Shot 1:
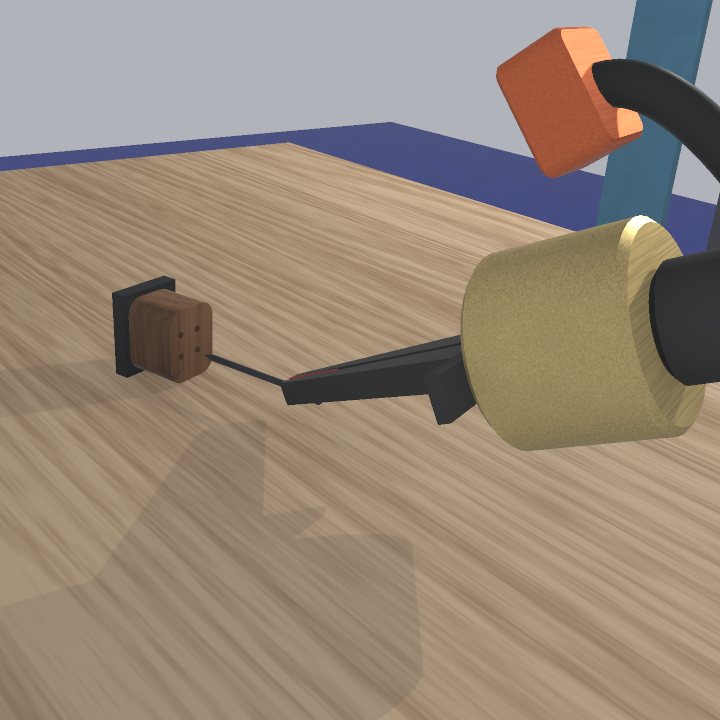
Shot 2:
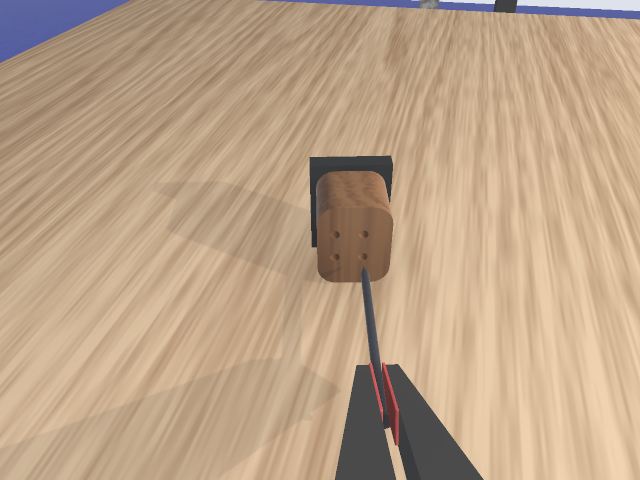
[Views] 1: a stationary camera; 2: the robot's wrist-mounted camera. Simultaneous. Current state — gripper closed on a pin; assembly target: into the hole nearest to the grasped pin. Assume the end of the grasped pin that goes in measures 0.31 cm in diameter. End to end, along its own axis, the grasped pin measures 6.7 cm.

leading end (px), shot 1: (204,354)
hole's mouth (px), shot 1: (197,349)
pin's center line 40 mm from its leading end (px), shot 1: (271,379)
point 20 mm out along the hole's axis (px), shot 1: (229,361)
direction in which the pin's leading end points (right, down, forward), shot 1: [-0.83, -0.28, 0.48]
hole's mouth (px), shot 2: (362,256)
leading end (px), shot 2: (363,266)
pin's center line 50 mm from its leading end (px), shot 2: (376,372)
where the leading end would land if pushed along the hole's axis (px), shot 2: (362,258)
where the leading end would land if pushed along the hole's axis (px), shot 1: (197,352)
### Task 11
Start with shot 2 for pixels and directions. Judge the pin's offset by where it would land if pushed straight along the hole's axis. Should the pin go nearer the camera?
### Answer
Yes
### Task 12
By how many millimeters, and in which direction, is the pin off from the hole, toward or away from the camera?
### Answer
1.1 mm away from the camera
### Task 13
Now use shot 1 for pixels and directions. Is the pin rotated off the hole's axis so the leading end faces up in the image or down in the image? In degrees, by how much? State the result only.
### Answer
0°
